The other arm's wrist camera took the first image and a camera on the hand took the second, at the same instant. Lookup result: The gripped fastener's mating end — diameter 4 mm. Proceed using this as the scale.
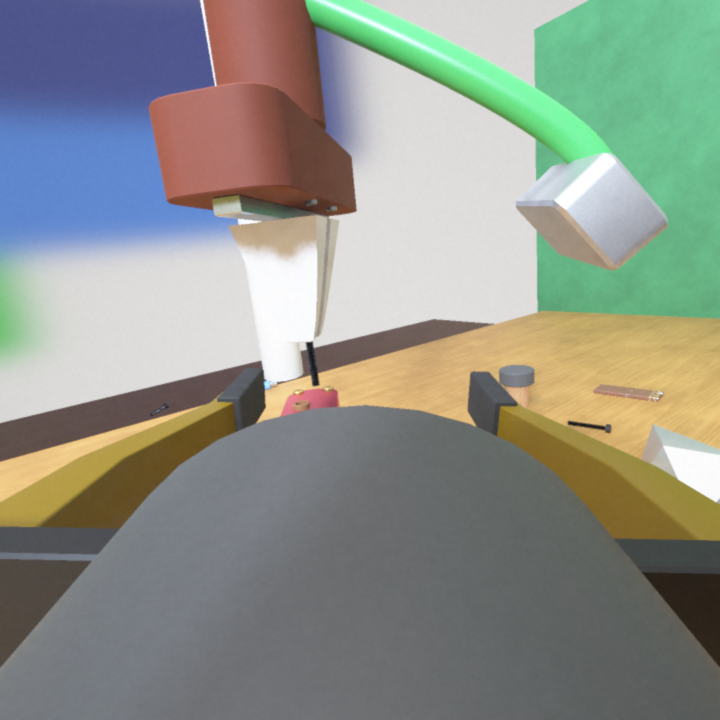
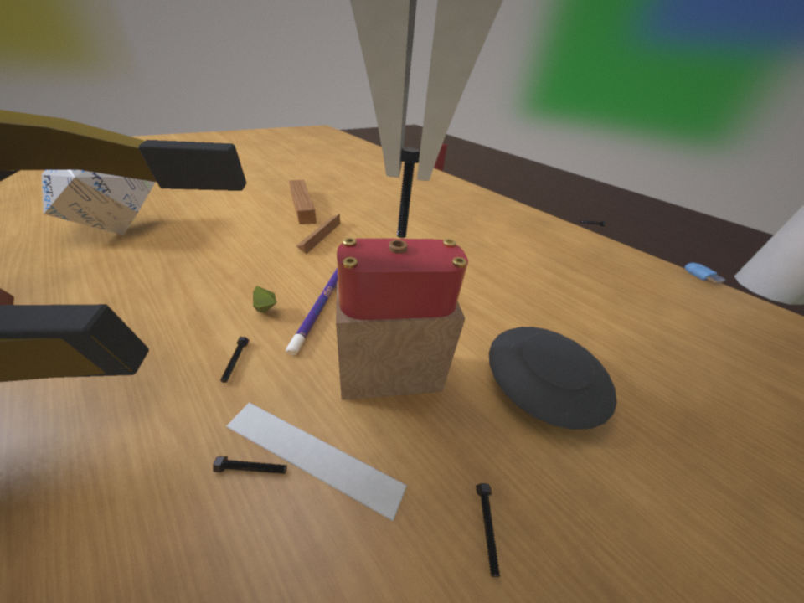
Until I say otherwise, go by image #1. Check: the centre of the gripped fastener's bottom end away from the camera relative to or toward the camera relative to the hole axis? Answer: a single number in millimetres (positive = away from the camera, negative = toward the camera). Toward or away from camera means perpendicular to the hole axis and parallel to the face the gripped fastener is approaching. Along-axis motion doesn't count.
-1.8
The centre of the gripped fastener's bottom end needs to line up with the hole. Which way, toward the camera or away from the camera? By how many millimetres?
Away, 1.8 mm
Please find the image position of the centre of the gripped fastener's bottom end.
(316, 385)
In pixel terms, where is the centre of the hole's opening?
(300, 403)
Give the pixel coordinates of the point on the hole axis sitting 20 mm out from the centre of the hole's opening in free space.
(295, 364)
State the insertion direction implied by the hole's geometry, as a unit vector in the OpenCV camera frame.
[0.11, 0.97, 0.24]
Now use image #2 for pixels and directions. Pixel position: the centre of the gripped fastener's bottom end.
(401, 236)
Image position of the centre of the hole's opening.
(398, 243)
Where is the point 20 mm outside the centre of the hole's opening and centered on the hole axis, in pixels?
(402, 199)
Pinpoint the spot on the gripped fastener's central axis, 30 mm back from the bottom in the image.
(410, 155)
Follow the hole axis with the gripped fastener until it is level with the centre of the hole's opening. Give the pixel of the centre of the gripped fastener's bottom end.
(399, 254)
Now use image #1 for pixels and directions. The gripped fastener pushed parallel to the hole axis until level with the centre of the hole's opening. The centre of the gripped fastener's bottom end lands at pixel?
(318, 401)
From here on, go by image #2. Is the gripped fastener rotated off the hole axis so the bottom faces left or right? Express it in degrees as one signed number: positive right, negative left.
-0.5
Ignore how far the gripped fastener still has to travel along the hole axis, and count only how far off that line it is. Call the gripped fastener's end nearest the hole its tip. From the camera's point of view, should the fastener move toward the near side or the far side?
Toward the far side.
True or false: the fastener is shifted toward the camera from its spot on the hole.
True
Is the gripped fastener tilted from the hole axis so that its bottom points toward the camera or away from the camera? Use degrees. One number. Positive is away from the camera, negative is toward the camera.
-1.2
